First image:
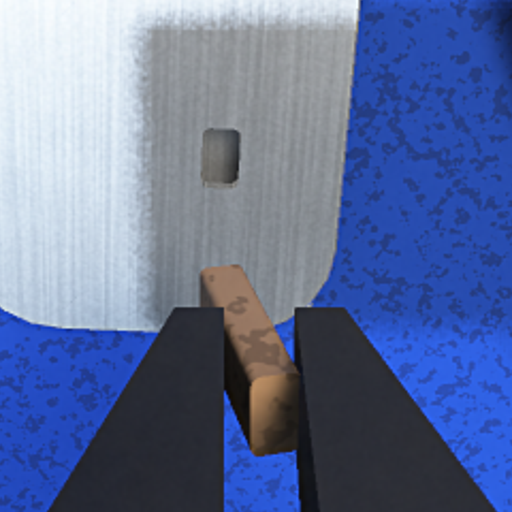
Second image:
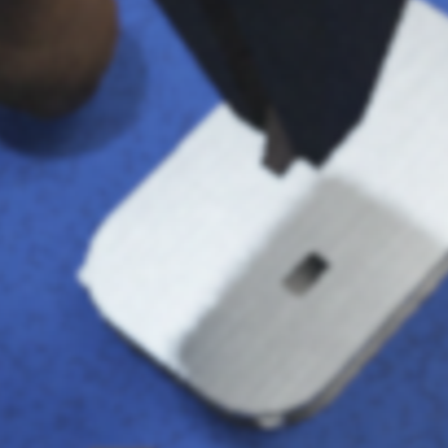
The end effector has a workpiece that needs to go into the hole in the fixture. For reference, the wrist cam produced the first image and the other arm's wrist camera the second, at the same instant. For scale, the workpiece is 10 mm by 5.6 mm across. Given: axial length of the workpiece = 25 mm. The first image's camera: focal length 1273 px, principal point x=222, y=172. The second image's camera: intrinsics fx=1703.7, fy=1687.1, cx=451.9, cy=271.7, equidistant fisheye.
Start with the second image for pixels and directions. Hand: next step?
Tilt the workpiece's rear end 10° to the left and 9° away from the viewer, pivoting on its tip. Roll it 3° clockwise, as seen from its rear end. Shift the workpiece 2 mm to the left and 1 mm toward the viewer. Then push it straight in.
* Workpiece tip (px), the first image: x=221, y=301
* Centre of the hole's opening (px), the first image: x=220, y=159
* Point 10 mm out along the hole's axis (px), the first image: x=220, y=187
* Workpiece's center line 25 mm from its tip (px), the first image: x=275, y=413
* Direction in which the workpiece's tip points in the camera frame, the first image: [-0.23, -0.38, 0.89]
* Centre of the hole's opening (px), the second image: x=306, y=274
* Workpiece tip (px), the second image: x=285, y=154
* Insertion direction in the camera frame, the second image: [0.04, 0.44, 0.90]
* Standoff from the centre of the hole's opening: 46 mm
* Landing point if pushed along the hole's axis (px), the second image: x=313, y=266
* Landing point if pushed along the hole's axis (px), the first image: x=221, y=146

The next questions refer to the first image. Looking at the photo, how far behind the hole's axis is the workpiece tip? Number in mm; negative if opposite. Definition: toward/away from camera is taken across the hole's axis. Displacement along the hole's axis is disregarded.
-2

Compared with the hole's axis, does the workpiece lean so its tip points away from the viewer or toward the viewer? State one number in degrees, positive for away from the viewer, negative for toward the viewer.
3

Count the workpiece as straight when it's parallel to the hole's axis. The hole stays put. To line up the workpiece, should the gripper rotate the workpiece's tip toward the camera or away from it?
Rotate the tip 3° toward the camera.
